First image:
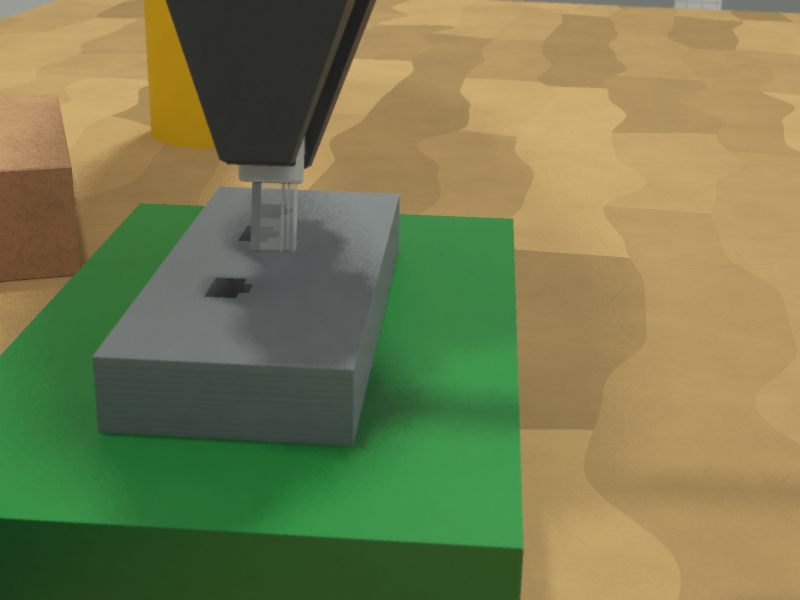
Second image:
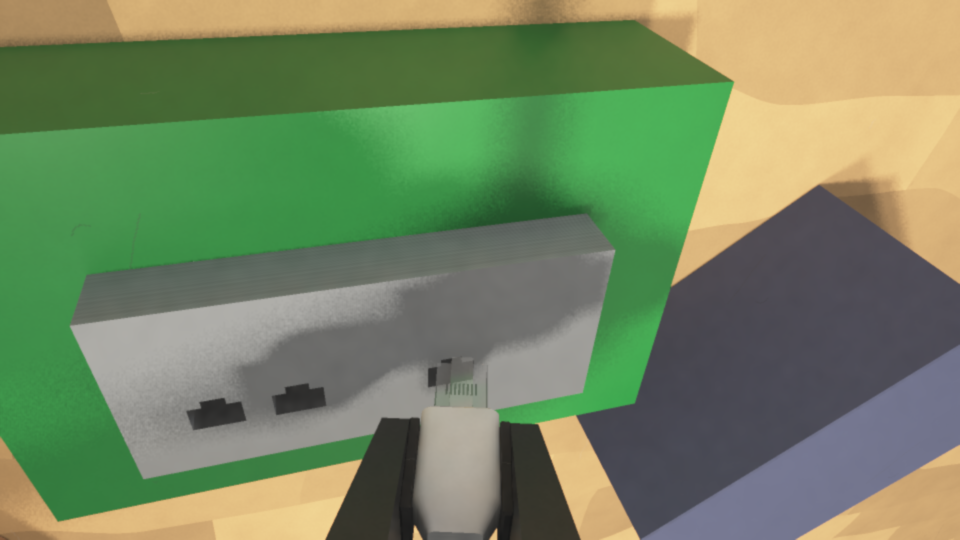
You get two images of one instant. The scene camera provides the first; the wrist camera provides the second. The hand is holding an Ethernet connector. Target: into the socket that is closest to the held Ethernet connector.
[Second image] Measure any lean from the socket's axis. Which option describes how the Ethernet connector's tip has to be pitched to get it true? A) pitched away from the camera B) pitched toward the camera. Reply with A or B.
B

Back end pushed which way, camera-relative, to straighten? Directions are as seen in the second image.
Away from the camera.

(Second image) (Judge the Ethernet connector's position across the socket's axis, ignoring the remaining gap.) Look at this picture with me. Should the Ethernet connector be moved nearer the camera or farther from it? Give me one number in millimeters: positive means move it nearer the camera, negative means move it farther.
-9.9 mm

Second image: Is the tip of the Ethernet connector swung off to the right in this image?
Yes.

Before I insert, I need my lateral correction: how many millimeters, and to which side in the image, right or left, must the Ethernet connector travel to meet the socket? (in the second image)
2.7 mm, left
